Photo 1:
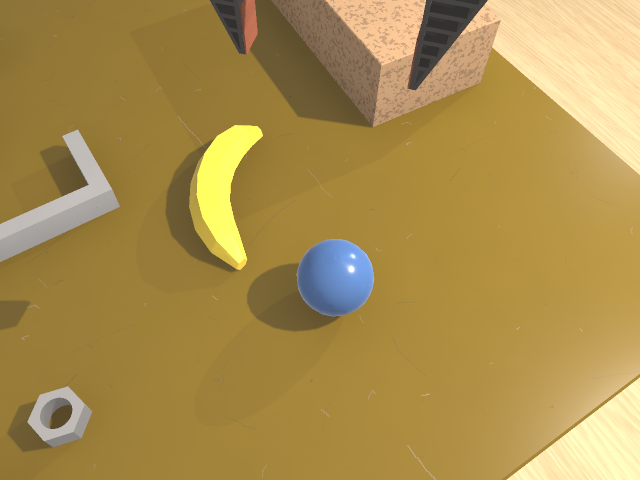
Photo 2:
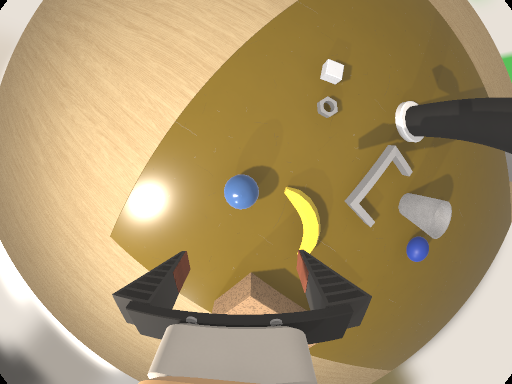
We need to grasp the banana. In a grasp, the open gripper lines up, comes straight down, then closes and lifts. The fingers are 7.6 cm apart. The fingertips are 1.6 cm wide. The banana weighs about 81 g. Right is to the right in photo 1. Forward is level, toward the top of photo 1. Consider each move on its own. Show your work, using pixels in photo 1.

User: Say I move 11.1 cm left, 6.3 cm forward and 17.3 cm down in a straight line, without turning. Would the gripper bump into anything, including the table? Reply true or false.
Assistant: Path of the gripper's tip: [330, 60] to [176, 180]
Height above the table: 22.5 cm to 5.2 cm
Nothing is in the way.
Answer: false

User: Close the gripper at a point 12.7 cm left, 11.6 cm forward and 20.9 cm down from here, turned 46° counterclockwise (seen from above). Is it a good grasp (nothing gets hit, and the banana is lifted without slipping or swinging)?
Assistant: Open fingertips: [131, 174] and [213, 140]
Their height above the table: 1.6 cm
Way in: a finger hits the banana at [217, 136].
Answer: No

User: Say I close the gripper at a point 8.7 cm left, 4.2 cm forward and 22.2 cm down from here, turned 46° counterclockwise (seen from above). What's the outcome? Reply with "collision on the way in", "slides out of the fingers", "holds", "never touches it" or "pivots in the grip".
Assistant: Open fingertips: [170, 256] and [255, 217]
Their height above the table: 0.3 cm
Way in: clear.
The fingers overlap it by 2.5 cm from their tips.
Width at the pads: 3.2 cm
Once gripped, the pads press on it about 10° from head-on.
Weight: about 81 g
Center of mass: [219, 185], 4.0 cm horizontally from the middle of where it's gripped
The pads can hold that.
Answer: holds

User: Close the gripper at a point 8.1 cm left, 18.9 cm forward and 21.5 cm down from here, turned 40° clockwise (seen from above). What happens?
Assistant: Open fingertips: [214, 77] and [254, 126]
Their height above the table: 1.0 cm
Way in: a finger hits the banana at [249, 127].
Answer: A finger hits the banana on the way in.
